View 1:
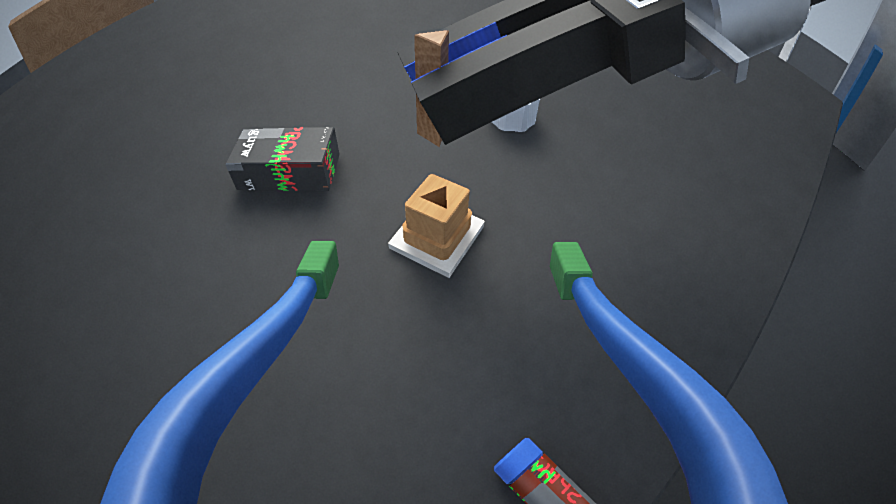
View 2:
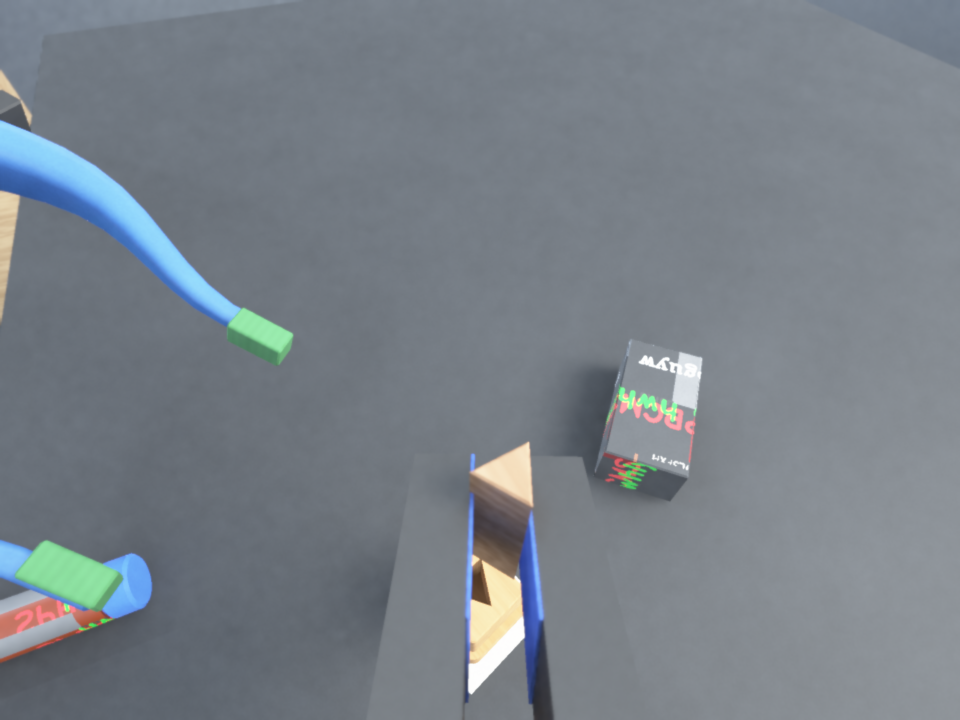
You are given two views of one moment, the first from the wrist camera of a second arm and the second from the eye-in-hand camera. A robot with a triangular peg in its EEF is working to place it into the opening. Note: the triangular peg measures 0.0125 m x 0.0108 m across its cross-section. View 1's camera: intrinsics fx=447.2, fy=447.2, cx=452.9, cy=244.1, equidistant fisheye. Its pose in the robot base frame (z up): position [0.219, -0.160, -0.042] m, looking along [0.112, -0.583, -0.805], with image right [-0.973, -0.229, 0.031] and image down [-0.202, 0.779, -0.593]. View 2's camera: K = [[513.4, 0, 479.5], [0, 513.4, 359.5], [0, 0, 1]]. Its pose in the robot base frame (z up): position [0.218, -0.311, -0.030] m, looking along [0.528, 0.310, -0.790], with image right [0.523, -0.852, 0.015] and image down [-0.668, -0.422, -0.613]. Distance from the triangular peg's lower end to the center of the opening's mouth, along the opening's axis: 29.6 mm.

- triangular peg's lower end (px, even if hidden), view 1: (434, 136)
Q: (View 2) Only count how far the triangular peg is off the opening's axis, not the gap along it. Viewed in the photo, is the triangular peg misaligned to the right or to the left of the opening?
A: Right
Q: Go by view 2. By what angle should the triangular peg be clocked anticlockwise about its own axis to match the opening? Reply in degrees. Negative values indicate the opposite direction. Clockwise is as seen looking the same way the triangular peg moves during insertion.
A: +13
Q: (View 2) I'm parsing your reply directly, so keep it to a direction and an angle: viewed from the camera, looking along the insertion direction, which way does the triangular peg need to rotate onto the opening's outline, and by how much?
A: counterclockwise 13°
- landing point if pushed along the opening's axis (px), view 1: (434, 187)
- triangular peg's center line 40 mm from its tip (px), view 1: (434, 50)
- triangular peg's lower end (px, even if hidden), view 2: (498, 553)
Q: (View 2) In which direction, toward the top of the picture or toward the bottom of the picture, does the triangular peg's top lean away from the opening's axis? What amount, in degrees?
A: 0°
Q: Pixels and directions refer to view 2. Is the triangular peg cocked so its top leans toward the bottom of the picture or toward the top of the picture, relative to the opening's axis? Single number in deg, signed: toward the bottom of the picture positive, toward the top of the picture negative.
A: 0
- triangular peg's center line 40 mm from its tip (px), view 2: (508, 485)
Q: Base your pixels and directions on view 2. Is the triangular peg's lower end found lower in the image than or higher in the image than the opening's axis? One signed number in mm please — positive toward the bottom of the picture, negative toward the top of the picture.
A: 0
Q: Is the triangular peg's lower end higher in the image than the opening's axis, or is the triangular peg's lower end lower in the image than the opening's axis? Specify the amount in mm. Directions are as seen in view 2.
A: 0 mm
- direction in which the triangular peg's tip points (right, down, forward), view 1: [-0.03, 0.59, 0.80]
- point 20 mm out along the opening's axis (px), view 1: (437, 164)
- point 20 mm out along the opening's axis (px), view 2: (473, 564)
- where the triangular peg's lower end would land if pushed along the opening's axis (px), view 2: (494, 585)
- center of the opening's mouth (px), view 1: (437, 196)
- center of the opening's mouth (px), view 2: (473, 584)
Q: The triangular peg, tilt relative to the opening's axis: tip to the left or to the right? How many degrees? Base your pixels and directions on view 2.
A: 0°
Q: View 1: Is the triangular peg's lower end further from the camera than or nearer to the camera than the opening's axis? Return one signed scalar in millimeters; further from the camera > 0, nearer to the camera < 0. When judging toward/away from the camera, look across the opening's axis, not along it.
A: +6
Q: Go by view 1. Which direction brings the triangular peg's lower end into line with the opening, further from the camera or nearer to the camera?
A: nearer
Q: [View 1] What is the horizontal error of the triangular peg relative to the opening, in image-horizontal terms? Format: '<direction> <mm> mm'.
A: left 2 mm
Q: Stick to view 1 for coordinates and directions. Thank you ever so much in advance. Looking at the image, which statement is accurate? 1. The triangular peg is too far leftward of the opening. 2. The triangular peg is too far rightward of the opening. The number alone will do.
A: 1
